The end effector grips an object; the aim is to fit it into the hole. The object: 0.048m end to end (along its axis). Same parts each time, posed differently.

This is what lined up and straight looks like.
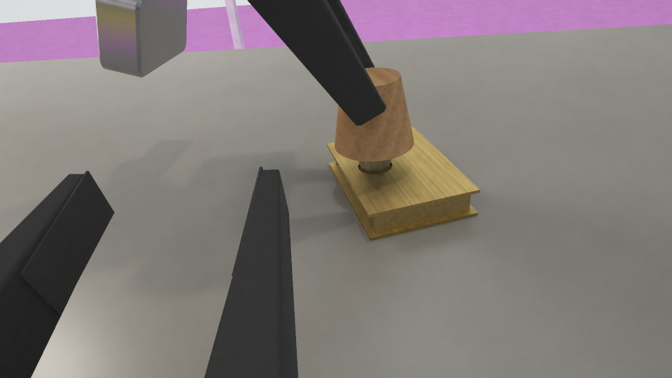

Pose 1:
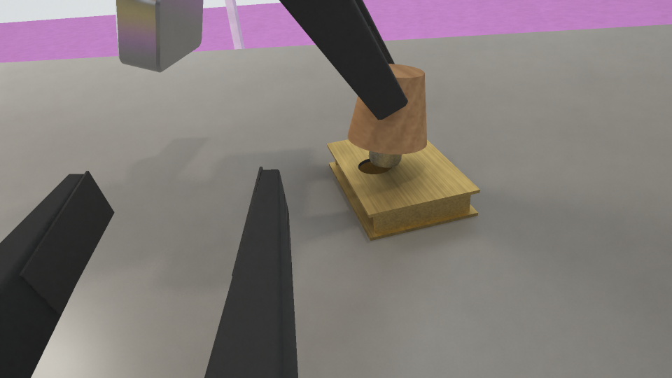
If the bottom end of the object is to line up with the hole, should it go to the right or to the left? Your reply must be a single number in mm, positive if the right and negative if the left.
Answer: -5

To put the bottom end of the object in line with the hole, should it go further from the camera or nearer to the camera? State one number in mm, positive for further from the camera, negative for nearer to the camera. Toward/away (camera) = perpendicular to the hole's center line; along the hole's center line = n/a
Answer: 0

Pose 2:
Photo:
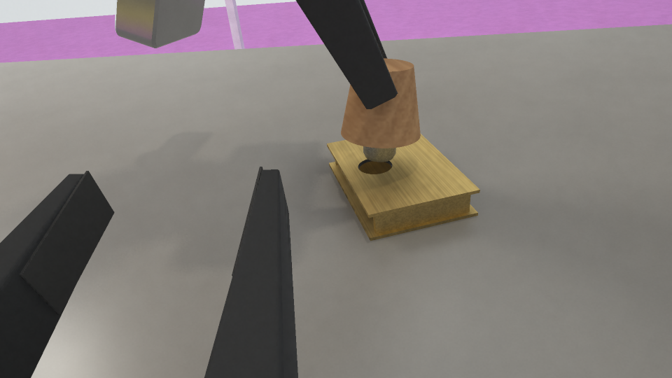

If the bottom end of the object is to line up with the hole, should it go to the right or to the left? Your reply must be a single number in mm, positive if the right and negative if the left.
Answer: -2

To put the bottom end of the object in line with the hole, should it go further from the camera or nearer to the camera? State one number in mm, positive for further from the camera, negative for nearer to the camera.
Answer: -2

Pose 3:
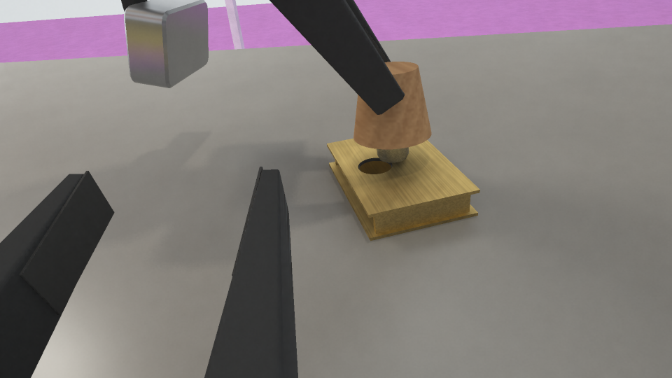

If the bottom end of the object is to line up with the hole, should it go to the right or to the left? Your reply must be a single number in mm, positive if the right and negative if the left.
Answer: -10

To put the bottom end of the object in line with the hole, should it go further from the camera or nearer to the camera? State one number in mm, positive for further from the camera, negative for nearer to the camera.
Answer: -7

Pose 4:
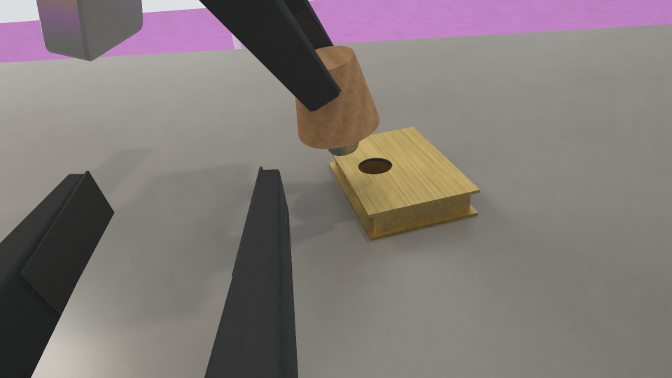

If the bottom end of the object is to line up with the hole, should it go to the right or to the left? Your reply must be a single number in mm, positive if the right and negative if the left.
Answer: 16

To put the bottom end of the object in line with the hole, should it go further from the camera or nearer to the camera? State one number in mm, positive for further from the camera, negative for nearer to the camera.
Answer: 4

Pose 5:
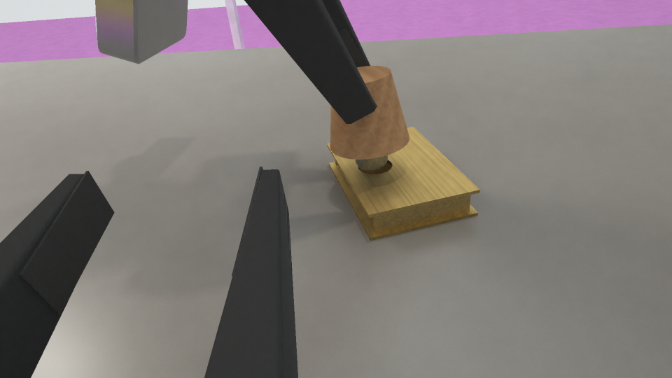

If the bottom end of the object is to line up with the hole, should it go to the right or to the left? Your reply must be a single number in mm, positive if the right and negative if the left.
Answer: 1

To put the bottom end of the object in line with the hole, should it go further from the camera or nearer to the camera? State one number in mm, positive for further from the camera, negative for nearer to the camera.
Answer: 1

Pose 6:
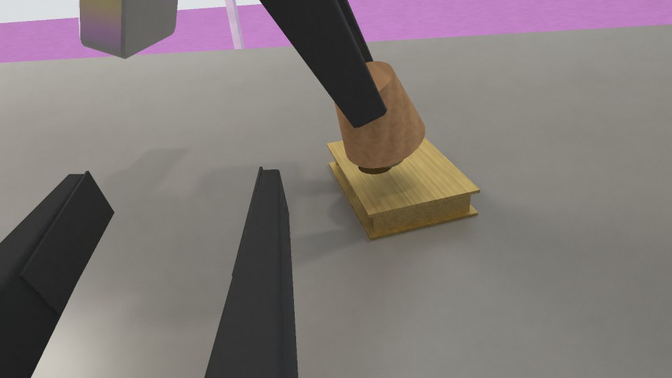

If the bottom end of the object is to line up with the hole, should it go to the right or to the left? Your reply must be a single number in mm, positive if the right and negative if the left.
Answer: -9

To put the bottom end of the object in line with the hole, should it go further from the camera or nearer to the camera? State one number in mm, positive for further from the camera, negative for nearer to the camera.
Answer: 5

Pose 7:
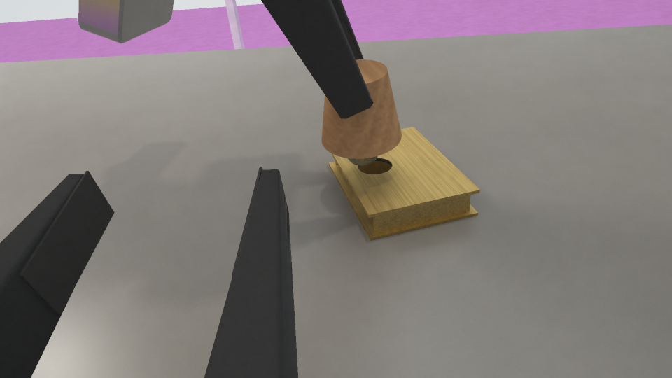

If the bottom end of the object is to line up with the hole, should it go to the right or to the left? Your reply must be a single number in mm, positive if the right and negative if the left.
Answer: 6

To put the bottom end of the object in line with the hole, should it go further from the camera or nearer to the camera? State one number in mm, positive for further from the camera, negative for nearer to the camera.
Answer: -1
